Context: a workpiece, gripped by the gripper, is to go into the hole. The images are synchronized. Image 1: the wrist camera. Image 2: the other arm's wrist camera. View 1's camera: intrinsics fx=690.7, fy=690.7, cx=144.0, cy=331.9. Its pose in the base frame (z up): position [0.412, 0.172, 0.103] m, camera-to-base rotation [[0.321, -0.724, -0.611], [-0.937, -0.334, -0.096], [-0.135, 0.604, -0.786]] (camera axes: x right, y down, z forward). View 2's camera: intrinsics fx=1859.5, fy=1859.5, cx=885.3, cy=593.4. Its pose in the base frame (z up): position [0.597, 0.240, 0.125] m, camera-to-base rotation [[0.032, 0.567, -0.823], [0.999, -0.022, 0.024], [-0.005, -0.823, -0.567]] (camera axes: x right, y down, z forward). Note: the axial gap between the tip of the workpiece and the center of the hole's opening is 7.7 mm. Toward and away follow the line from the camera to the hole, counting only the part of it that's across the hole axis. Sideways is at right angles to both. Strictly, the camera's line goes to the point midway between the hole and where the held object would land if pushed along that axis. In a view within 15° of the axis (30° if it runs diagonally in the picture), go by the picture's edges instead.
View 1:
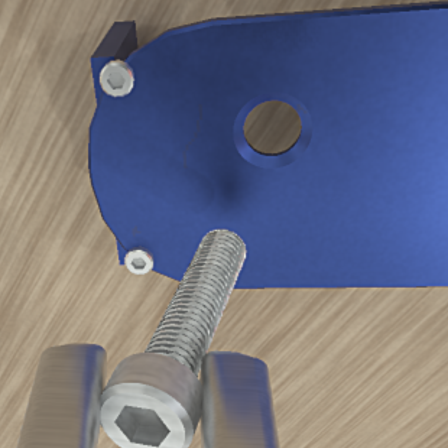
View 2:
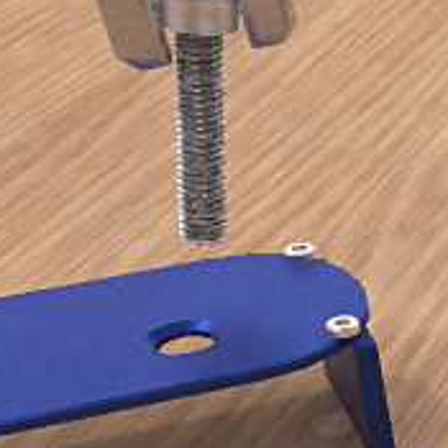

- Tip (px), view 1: [223, 248]
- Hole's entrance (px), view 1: [272, 131]
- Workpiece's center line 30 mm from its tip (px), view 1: [150, 408]
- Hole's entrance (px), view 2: [183, 336]
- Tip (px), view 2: [203, 236]
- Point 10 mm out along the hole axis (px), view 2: [166, 263]
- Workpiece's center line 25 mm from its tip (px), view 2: [199, 44]
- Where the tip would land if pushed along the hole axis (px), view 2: [215, 291]
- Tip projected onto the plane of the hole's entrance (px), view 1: [226, 219]
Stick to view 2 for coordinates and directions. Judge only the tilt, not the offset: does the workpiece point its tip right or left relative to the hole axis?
Left
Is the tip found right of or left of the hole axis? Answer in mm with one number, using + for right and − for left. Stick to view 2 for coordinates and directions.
5.1
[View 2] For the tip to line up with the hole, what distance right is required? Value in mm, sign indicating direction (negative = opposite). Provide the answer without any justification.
-5.1
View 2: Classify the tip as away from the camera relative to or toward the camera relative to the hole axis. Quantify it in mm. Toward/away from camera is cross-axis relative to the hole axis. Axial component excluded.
Away, 12.3 mm
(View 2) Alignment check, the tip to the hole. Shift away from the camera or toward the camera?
Toward
